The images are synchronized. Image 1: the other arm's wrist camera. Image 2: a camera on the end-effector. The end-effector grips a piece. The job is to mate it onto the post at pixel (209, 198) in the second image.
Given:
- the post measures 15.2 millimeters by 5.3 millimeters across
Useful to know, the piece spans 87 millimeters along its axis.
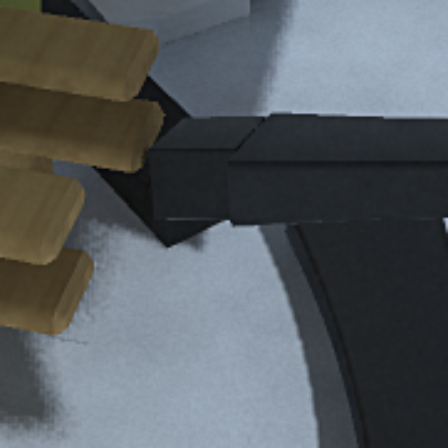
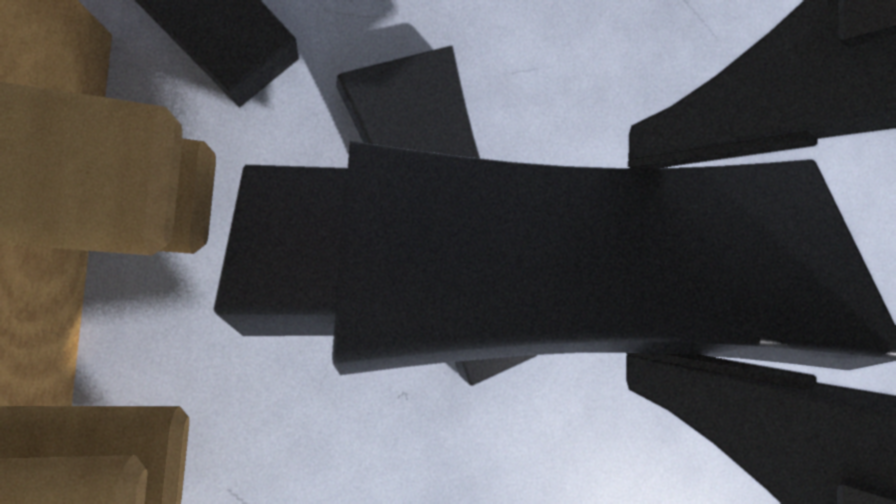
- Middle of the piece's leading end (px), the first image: (169, 166)
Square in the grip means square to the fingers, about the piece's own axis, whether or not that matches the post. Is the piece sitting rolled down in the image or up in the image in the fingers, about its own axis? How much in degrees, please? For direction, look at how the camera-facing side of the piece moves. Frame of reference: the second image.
Up, 25°
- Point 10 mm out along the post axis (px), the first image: (211, 148)
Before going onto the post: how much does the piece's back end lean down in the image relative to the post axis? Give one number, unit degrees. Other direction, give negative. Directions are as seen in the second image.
-4
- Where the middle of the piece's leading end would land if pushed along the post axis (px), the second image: (203, 247)
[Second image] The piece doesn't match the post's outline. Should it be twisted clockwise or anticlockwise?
anticlockwise
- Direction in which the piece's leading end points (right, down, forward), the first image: [-0.97, -0.02, 0.25]
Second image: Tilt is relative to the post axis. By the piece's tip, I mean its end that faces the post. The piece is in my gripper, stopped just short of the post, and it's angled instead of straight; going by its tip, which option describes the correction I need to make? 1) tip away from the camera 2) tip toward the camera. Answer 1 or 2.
2
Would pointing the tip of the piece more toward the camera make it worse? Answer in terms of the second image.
No
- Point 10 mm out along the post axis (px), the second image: (287, 207)
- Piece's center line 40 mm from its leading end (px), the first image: (421, 165)
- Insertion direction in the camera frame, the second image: [-0.96, -0.09, -0.25]
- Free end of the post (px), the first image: (152, 138)
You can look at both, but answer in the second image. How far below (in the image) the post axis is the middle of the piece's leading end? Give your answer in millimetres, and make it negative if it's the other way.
6.5
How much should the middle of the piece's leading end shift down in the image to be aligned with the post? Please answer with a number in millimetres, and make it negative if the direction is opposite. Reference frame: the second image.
-6.5
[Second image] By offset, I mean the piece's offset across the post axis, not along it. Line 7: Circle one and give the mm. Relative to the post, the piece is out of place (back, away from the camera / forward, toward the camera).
Forward, toward the camera, 0.8 mm
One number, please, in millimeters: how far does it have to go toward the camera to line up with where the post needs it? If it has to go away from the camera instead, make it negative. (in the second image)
-0.8 mm
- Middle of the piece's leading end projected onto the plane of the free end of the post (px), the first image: (140, 161)
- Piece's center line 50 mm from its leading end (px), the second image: (596, 256)
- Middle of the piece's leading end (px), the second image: (242, 250)
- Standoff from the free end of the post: 4.8 mm
